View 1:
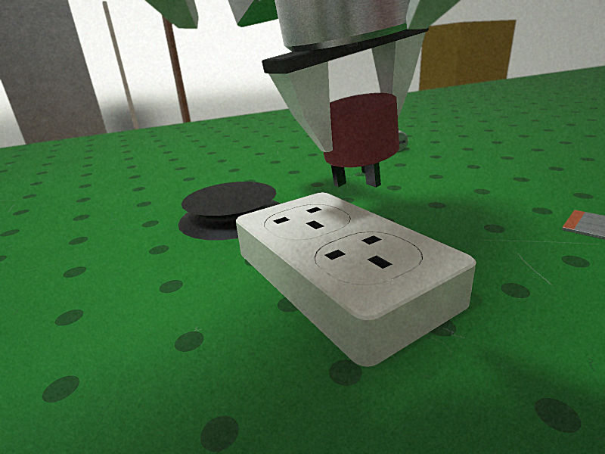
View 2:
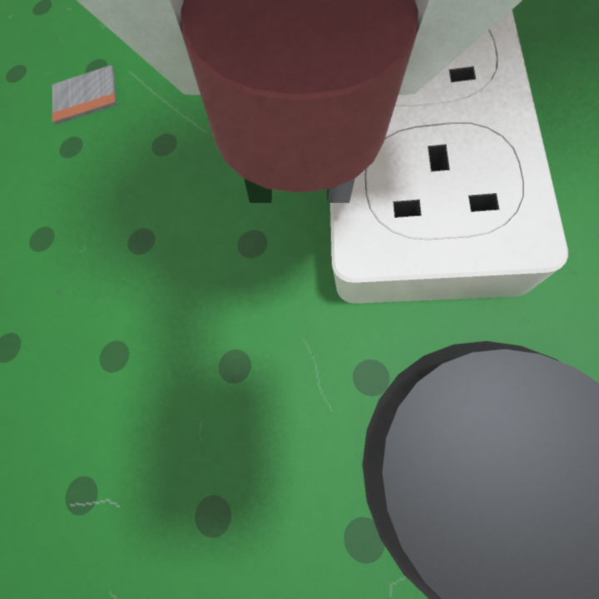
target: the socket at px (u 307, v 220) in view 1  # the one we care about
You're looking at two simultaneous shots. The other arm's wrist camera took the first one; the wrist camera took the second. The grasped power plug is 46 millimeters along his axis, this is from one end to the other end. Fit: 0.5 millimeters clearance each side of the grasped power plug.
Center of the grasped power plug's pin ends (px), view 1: [364, 182]
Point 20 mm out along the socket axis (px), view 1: [305, 185]
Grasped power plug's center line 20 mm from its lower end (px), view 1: [361, 149]
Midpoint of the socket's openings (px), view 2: [441, 178]
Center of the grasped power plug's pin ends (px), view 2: [299, 169]
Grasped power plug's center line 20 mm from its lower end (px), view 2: [299, 117]
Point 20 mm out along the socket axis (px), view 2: [457, 131]
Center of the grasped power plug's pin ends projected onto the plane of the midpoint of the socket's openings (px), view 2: [305, 192]
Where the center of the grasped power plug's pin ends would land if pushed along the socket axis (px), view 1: [364, 200]
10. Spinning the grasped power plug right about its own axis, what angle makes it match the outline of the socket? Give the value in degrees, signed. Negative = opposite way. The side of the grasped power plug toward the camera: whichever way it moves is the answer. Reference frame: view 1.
0
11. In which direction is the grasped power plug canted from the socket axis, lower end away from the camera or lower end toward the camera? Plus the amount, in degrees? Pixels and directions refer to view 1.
6° away
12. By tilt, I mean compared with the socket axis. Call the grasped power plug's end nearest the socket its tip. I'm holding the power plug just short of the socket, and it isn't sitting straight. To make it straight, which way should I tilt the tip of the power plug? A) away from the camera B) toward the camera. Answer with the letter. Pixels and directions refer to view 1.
B
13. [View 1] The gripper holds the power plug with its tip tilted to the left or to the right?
The tip is tilted to the right.
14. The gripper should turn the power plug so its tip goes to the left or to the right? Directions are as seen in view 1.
So the tip goes to the left.
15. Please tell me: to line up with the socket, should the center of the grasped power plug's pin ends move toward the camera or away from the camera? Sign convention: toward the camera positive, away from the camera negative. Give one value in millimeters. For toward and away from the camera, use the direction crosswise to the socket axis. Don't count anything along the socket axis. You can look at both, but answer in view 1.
26
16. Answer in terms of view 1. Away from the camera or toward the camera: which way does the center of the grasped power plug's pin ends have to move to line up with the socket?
Toward
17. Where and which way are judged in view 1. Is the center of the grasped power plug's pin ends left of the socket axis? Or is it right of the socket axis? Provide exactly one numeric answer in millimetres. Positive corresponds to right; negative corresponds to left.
33
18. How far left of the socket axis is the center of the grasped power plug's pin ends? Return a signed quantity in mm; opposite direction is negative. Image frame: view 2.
42
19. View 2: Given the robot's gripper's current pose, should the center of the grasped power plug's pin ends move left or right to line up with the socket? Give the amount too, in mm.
42 mm right
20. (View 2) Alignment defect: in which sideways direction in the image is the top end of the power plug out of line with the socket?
Right
